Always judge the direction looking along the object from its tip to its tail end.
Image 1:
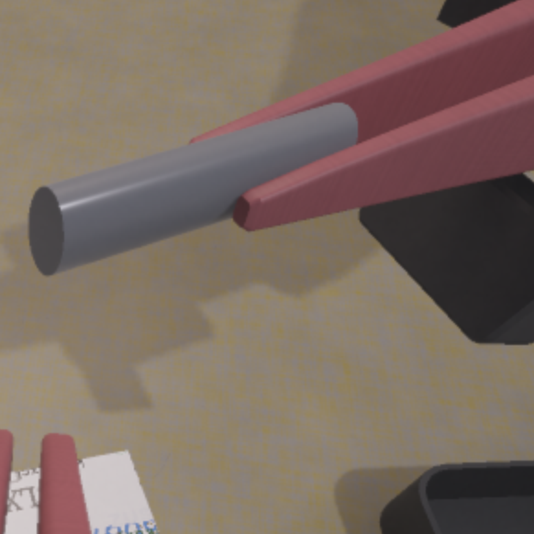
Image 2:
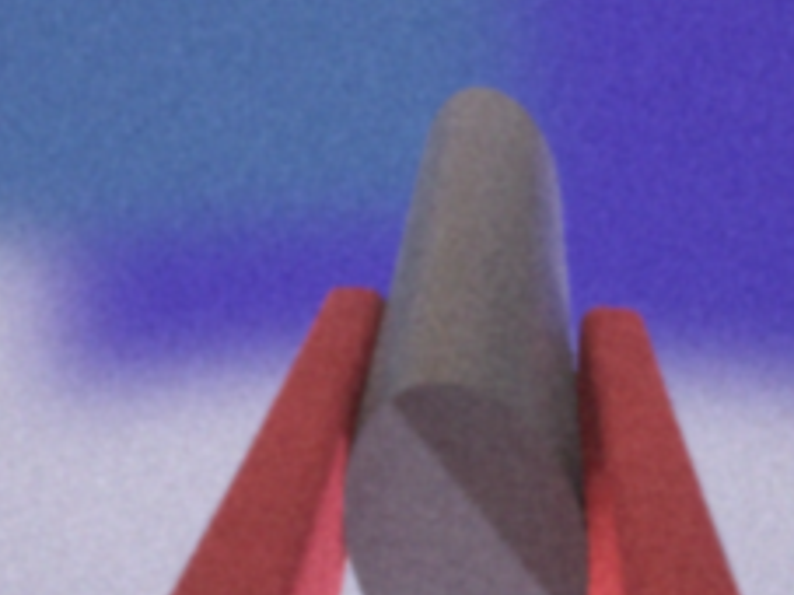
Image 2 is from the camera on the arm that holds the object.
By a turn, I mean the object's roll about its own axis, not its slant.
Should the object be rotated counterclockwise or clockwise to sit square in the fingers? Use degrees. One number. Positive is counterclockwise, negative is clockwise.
15
